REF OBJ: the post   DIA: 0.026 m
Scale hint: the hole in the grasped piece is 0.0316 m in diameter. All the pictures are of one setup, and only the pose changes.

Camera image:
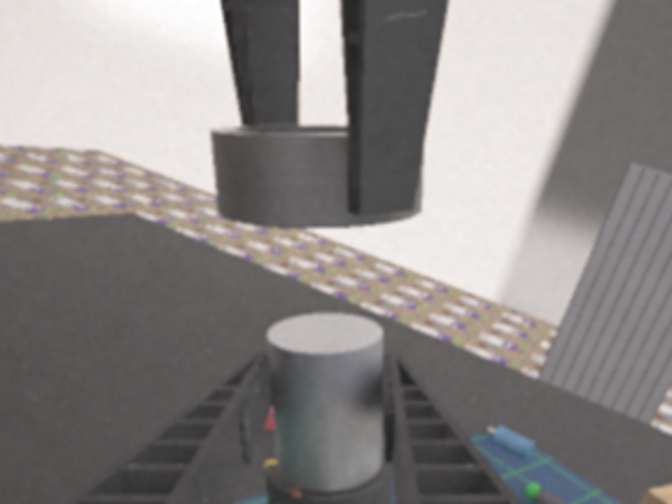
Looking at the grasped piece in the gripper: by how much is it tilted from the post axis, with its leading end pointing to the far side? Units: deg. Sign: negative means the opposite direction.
0
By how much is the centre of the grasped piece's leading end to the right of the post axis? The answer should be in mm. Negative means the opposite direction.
-0.1

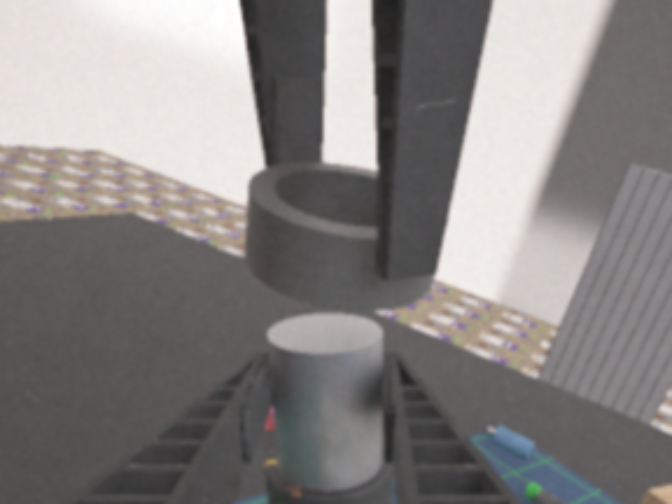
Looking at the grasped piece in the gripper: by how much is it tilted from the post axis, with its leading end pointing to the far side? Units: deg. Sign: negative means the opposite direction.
12
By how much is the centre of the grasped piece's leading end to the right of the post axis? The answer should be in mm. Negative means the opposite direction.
3.8

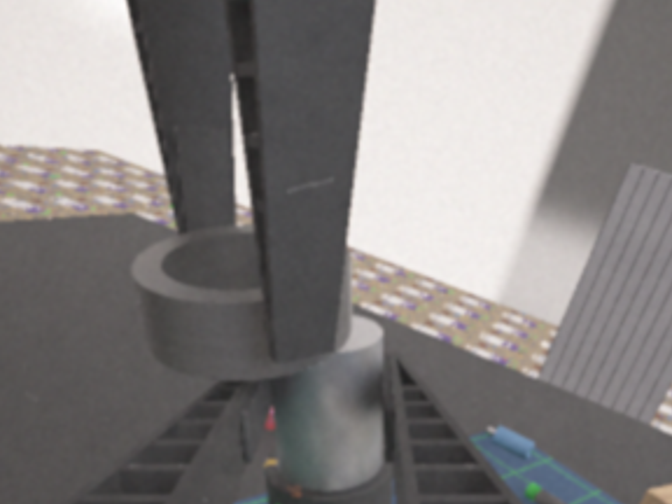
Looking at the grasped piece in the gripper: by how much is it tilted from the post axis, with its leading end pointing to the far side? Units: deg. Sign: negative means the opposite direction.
7
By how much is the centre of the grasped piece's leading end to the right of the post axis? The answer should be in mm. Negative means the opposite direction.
-15.9
